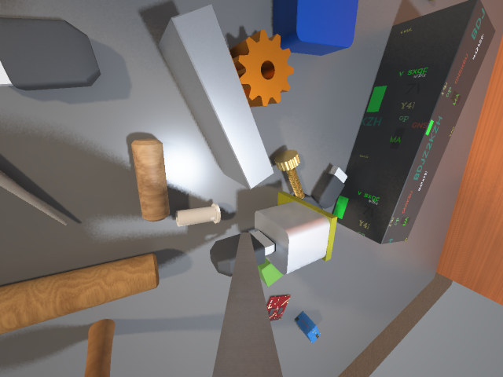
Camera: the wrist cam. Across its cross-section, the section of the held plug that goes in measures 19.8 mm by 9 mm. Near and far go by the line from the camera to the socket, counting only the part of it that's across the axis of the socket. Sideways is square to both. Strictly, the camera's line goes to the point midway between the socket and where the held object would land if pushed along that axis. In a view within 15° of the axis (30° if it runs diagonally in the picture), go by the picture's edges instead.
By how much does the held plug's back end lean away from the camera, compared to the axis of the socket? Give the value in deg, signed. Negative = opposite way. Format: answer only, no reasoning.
+0.5
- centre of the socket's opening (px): (267,242)
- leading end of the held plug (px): (266,242)
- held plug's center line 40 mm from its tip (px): (214,261)
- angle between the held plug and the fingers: 61.5°
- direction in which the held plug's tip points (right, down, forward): [0.88, -0.18, 0.44]
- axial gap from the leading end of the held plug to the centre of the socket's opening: 0.2 mm
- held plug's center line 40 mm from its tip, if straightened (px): (214,260)
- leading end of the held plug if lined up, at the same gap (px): (266,242)
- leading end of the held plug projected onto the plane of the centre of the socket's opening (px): (267,242)
